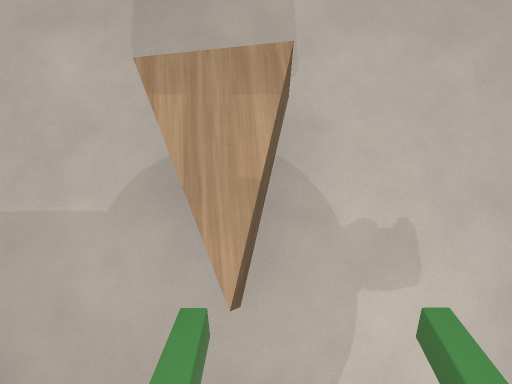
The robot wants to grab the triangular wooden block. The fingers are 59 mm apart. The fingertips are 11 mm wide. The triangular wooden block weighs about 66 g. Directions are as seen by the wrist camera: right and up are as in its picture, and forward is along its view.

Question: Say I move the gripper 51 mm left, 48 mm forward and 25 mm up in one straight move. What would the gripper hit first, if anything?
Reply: The triangular wooden block

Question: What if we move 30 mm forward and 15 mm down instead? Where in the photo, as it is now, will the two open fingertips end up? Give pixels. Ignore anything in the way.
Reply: (220, 330) and (378, 331)

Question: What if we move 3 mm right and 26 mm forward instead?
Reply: (226, 295) and (391, 295)

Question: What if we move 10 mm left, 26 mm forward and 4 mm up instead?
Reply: (190, 283) and (354, 283)

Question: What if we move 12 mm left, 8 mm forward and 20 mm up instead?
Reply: (173, 247) and (365, 246)
